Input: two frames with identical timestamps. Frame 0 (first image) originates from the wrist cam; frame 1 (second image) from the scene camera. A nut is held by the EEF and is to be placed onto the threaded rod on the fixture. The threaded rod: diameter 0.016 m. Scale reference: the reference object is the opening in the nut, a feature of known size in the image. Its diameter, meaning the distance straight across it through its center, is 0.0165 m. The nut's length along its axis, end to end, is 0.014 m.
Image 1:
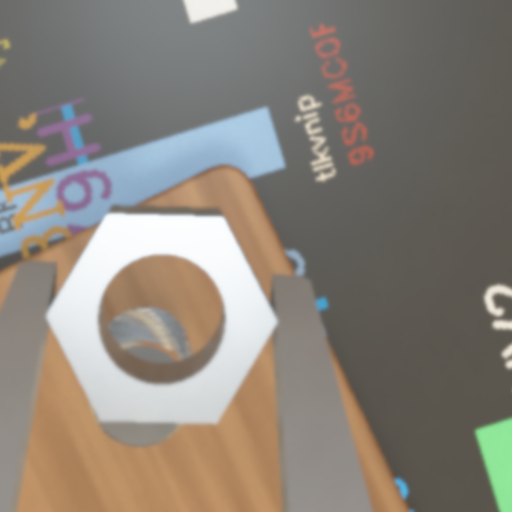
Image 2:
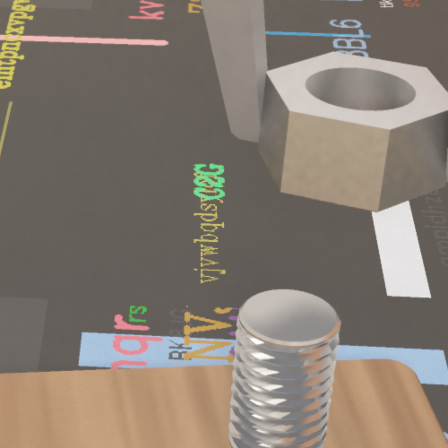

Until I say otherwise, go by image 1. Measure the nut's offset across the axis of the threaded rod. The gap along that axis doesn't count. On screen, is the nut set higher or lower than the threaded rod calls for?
higher

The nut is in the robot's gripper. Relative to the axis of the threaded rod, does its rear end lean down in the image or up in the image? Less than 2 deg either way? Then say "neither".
Up

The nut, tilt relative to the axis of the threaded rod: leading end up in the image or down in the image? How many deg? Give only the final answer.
Down, 3 deg
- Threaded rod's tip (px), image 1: (140, 395)
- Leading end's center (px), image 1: (162, 301)
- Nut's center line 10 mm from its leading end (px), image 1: (162, 313)
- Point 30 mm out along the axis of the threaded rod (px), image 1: (133, 459)
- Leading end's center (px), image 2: (349, 169)
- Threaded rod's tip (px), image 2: (289, 314)
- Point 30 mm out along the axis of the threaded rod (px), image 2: (307, 141)
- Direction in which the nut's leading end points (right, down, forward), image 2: [-0.01, 0.86, 0.50]
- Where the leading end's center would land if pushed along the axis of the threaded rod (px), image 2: (337, 264)
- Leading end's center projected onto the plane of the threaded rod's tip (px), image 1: (164, 276)
